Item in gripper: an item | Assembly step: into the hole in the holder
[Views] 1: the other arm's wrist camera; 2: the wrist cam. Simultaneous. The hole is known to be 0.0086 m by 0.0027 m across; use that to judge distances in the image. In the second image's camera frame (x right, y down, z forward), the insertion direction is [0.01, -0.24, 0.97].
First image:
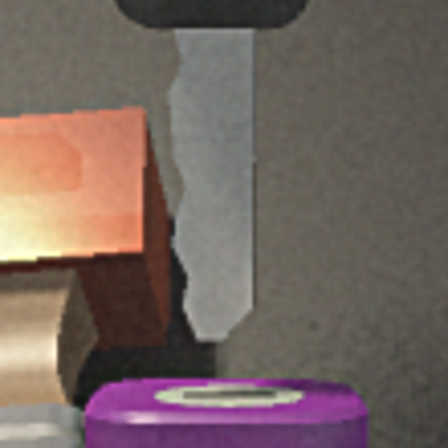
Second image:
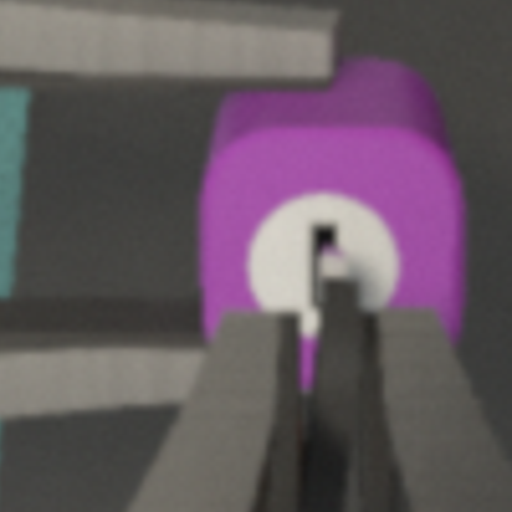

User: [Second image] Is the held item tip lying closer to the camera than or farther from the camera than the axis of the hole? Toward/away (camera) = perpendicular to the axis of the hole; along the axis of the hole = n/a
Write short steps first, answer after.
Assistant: The second image: tip at [331, 265], hole at [323, 266]
The first image: tip at [211, 338], hole at [229, 395]
Let g be the gap along the axis, d the offset away from the second image's camera, and s the offset to the right in the second image
s ≈ 0.7 mm
In the second image it looks -0.1 mm out along the axis: 0.29 g + 0.96 d - 0.01 s = -0.1
In the first image it looks 5.4 mm out along the axis: 0.99 g + 0.14 s = 5.4
Solving: g = 5.4 mm, d = -1.7 mm
So: Closer
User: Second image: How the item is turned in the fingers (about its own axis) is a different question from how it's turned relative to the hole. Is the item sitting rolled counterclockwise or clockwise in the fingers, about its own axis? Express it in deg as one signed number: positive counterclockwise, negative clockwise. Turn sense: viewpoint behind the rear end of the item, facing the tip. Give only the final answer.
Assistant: -6
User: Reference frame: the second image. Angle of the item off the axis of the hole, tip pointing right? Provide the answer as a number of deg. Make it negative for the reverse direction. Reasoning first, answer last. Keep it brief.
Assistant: Tip at [331, 265]
30 mm back along its center line: [330, 380]
If it were straight, that would be at [332, 378]
The difference has a component of 2.5 px left
At about 12.8 px/mm, that's 2.5 / 12.8 = 0.2 mm
Its rear end leans asin(0.2 / 30) = 0° that way
So: 0
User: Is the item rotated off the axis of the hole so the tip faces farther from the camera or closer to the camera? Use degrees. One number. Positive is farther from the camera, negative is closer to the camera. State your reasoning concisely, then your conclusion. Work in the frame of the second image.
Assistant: Tip at [331, 265]
30 mm back along its center line: [330, 380]
If it were straight, that would be at [332, 378]
The difference has a component of 1.9 px farther from the camera
At about 12.09 px/mm, that's 1.9 / 12.09 = 0.2 mm
Its rear end leans asin(0.2 / 30) = 0° that way
So: 0
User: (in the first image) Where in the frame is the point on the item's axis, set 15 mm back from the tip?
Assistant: [211, 176]
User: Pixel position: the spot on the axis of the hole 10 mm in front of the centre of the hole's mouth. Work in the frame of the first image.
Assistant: [229, 289]
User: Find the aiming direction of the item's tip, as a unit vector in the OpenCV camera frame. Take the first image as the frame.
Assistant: [0.00, 0.99, 0.15]
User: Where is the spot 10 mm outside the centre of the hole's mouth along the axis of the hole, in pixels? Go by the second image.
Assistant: [323, 299]
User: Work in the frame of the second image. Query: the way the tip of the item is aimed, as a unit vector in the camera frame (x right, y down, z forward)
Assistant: [0.01, -0.25, 0.97]
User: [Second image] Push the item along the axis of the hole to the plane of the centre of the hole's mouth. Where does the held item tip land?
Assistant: [330, 248]
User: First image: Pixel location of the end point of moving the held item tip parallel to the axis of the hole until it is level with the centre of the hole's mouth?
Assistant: [211, 394]
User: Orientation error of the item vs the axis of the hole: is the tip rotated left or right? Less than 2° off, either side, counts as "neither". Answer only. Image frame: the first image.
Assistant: neither
